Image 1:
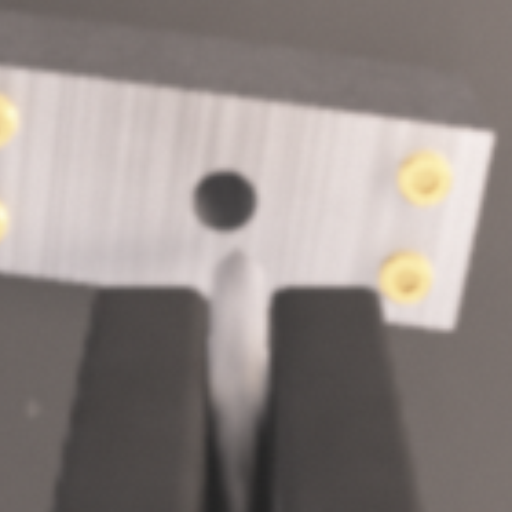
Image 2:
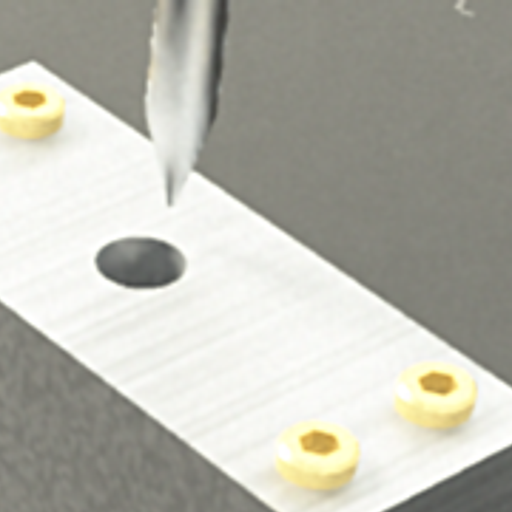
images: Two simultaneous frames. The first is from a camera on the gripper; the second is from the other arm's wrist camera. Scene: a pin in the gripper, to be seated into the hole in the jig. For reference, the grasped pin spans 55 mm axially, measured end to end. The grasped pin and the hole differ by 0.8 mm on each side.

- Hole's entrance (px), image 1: (224, 201)
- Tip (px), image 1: (237, 249)
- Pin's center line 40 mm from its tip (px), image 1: (237, 468)
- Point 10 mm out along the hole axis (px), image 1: (223, 241)
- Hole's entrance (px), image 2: (141, 262)
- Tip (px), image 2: (170, 205)
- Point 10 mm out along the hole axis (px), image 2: (155, 121)
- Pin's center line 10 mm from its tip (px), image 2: (186, 62)
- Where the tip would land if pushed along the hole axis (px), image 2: (168, 230)
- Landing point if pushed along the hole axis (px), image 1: (237, 242)
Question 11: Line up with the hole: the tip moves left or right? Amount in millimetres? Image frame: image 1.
Left, 1.2 mm
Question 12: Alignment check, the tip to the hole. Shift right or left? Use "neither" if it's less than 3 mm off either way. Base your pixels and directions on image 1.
neither
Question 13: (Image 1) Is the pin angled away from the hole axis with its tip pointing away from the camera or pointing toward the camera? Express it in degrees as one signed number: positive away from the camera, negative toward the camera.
0
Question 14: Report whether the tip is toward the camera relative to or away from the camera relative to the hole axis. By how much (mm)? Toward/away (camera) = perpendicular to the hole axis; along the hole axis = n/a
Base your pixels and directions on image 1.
Away, 4.0 mm
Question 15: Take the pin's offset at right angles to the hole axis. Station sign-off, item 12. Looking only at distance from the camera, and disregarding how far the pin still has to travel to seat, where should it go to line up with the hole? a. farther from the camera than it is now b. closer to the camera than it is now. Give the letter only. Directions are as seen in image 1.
b
